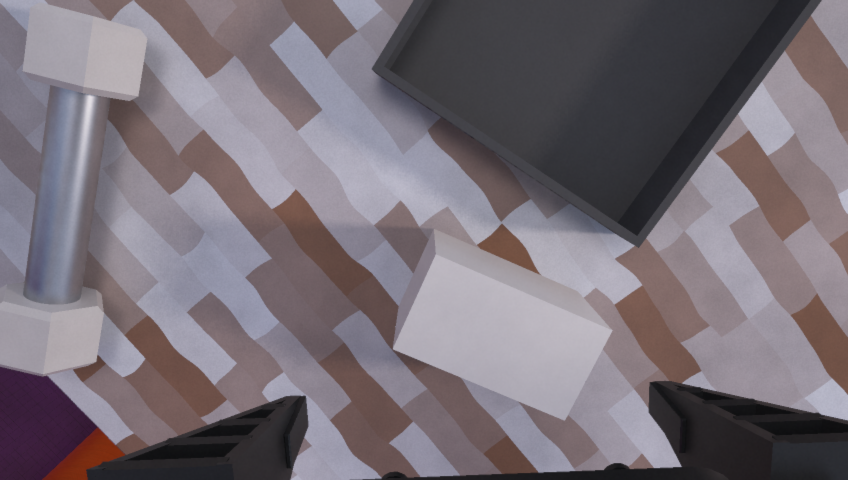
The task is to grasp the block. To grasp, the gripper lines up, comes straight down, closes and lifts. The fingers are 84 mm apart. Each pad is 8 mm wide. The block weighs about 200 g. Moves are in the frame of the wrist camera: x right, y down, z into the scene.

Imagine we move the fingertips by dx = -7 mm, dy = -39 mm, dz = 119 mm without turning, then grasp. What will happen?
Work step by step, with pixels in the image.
Open fingertips: [343, 247] and [532, 239]
Their height above the table: 41 mm
Way in: clear.
The fingers overlap it by 19 mm from their tips.
They meet a corner or a slope.
That's too steep for friction to hold.
Answer: It slips out as the fingers close.
